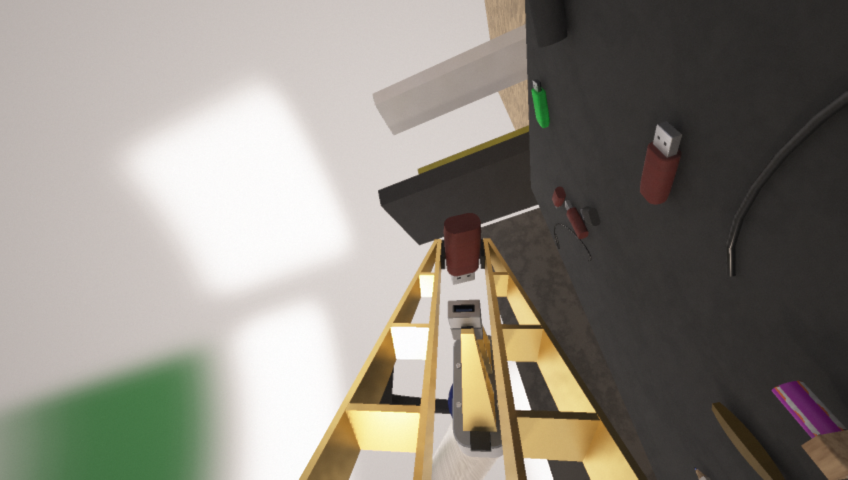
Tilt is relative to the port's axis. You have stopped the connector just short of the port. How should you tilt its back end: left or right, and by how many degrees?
Left, 4°
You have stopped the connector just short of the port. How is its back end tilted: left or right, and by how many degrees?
Right, 4°
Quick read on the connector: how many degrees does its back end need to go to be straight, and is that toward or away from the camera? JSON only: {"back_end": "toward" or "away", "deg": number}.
{"back_end": "away", "deg": 4}
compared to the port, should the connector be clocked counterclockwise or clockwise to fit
clockwise
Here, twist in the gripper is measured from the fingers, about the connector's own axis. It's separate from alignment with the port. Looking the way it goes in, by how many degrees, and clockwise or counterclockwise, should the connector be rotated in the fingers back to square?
It should be rotated 15° clockwise back to square.
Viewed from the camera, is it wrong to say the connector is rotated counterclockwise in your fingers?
No
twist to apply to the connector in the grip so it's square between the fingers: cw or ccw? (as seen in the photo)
cw
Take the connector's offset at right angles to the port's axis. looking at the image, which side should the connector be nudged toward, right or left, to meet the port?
left
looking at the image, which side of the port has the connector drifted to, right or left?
right
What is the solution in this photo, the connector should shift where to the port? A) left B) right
A
